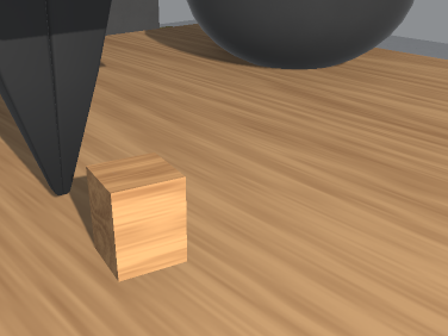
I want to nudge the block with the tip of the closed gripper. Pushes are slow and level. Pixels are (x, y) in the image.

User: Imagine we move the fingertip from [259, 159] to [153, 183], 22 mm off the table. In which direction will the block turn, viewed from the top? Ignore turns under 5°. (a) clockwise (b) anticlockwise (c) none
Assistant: b
